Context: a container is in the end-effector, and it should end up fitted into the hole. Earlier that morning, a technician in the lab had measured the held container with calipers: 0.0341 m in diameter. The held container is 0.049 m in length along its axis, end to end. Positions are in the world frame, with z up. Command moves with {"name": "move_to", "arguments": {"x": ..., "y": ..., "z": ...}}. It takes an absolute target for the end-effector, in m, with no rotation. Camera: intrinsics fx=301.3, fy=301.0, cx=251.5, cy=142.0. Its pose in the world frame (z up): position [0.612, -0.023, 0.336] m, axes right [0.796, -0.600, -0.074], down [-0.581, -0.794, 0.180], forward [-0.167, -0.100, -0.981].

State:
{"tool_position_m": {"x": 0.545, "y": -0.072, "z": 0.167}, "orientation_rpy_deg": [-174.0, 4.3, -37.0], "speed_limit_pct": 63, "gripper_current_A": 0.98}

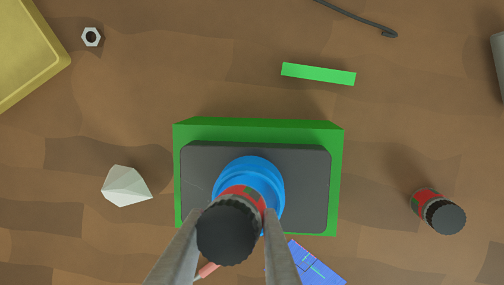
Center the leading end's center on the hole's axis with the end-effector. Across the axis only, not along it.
{"name": "move_to", "arguments": {"x": 0.546, "y": -0.075, "z": 0.167}}
